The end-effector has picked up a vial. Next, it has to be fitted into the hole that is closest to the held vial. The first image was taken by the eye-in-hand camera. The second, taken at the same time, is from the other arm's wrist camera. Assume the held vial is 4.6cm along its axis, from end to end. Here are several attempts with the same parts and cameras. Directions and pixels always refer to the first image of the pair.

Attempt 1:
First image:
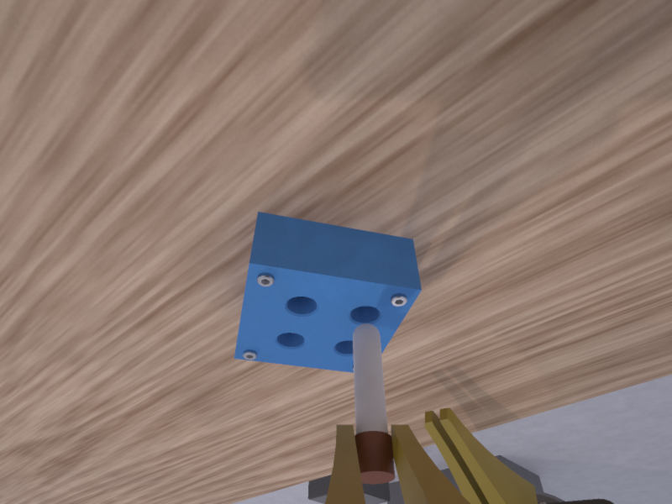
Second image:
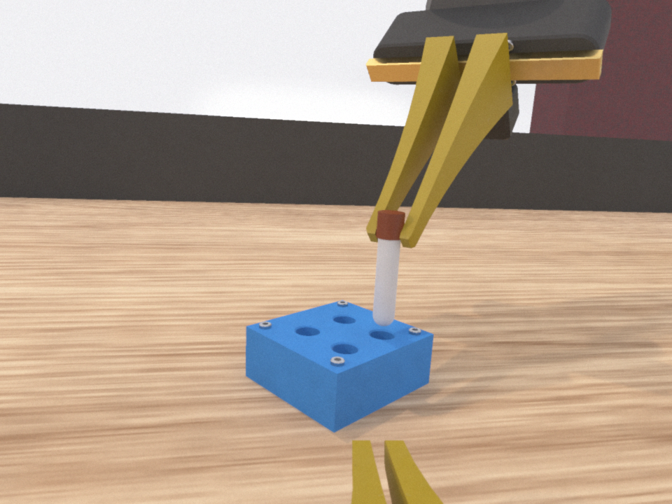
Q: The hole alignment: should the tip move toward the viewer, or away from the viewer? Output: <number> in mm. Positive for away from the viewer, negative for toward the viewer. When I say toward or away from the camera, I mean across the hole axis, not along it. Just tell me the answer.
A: 0.0
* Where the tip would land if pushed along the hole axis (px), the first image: (365, 315)
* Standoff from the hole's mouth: 3.8 mm

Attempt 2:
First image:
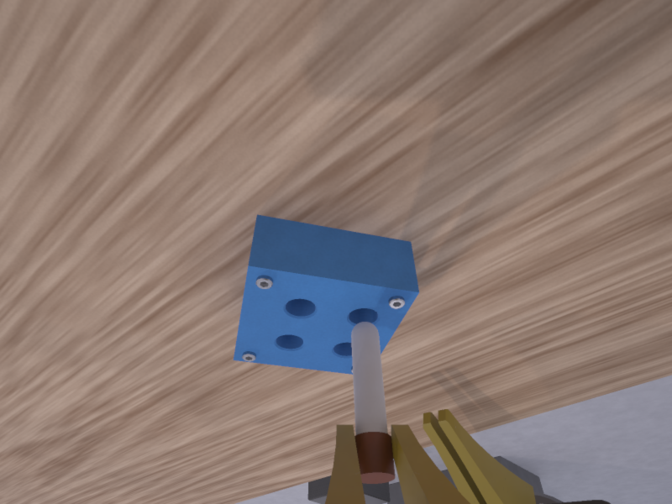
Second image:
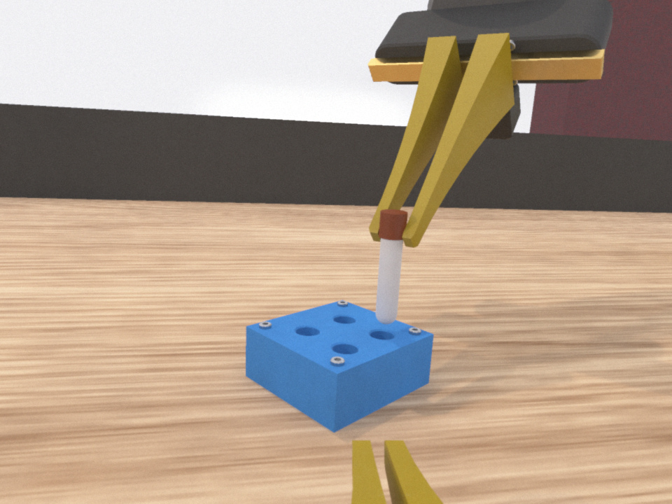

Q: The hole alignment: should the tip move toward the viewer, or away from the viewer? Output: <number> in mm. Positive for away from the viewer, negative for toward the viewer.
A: +2.5
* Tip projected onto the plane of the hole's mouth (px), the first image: (363, 313)
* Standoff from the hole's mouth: 4.0 mm

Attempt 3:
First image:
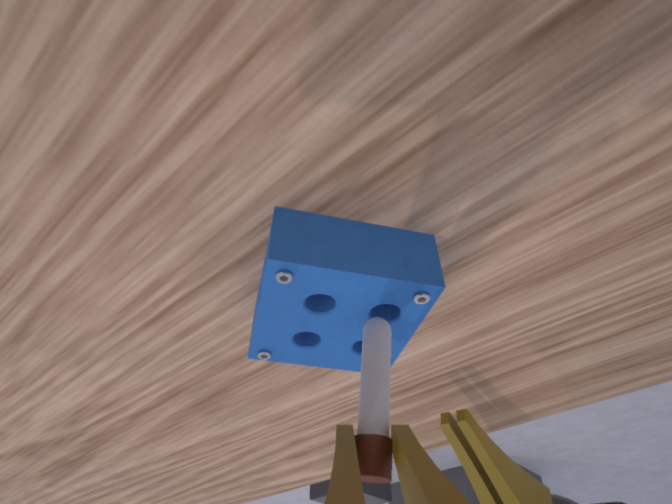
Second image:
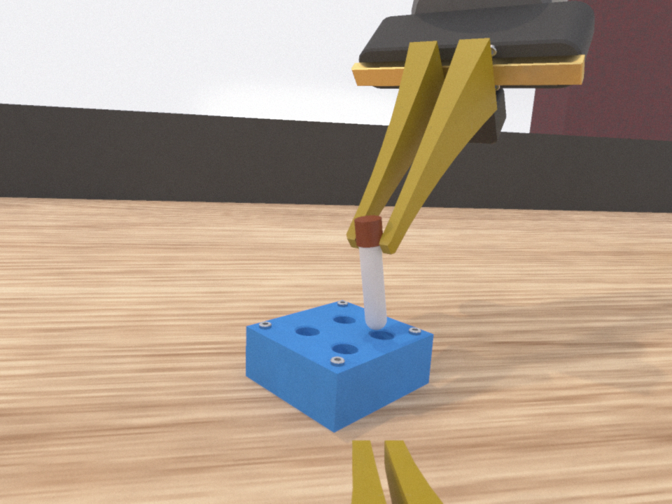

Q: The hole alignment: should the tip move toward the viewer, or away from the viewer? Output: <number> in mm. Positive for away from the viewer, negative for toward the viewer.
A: +0.3
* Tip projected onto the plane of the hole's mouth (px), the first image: (377, 314)
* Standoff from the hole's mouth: 1.7 mm

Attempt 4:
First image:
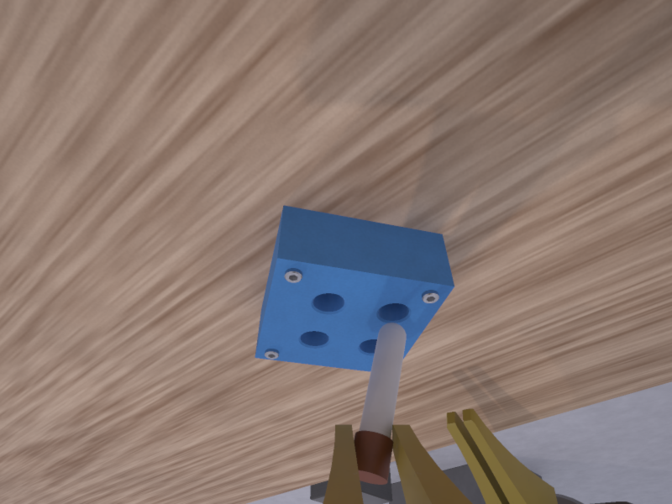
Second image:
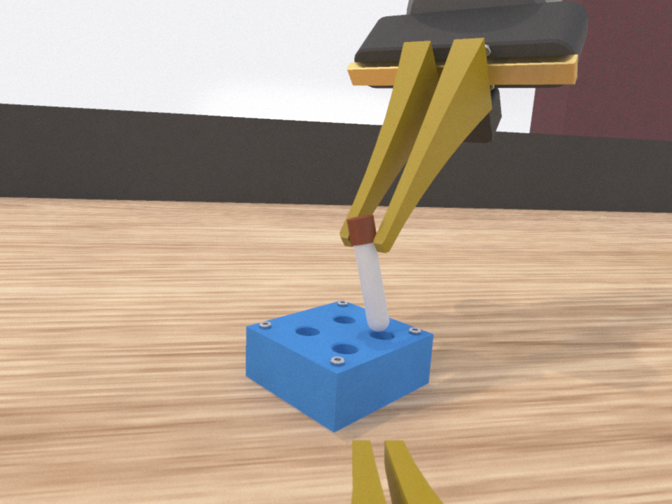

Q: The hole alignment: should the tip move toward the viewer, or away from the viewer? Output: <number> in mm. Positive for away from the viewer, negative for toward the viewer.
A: -2.8
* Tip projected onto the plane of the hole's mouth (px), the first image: (393, 318)
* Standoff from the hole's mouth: 2.4 mm

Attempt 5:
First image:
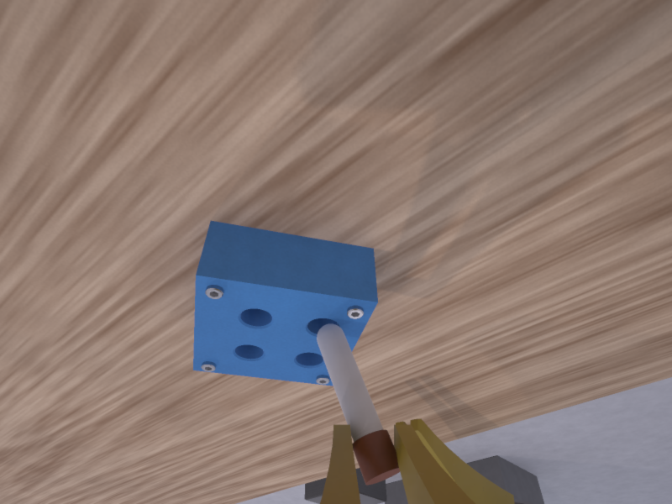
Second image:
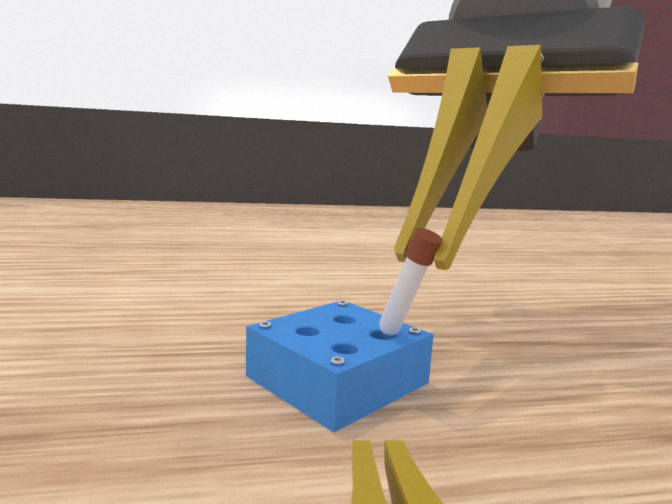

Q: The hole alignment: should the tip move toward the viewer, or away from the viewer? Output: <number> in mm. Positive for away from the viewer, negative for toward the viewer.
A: +1.7
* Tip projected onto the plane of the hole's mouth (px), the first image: (326, 325)
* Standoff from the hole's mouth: 0.5 mm
